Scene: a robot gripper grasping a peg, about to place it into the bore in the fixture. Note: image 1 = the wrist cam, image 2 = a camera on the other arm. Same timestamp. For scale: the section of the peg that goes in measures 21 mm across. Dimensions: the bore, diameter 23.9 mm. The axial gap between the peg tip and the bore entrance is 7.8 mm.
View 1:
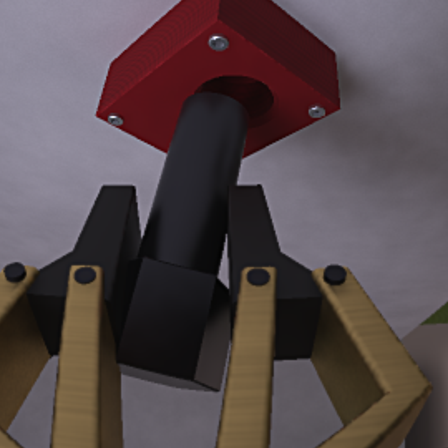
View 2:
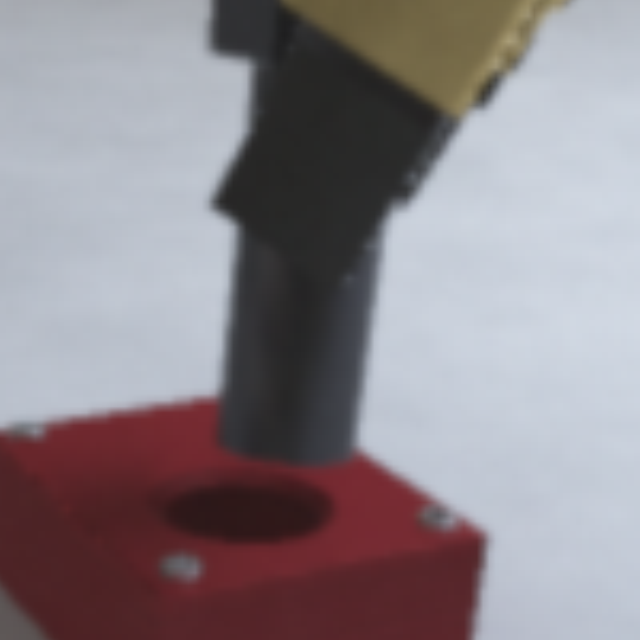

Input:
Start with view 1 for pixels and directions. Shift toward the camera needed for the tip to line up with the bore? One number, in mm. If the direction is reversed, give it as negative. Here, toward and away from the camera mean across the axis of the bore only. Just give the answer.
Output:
-3.8
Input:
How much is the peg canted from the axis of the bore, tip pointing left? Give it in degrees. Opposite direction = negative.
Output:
-6.4
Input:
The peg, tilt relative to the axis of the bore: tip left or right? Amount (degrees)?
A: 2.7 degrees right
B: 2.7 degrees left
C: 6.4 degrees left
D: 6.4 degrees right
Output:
D
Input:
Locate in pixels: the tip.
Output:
(215, 114)
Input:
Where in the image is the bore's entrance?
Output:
(236, 104)
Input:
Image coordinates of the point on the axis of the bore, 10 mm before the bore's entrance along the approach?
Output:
(234, 129)
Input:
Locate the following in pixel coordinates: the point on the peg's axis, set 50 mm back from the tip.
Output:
(176, 270)
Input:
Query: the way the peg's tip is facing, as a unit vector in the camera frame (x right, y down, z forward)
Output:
[0.18, -0.77, 0.61]
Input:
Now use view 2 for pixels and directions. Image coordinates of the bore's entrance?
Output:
(242, 503)
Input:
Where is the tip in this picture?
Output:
(284, 445)
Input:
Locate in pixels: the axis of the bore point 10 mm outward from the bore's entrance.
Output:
(246, 440)
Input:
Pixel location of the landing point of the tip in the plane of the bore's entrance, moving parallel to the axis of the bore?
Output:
(280, 494)
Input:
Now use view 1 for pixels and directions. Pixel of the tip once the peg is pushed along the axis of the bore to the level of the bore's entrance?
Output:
(217, 94)
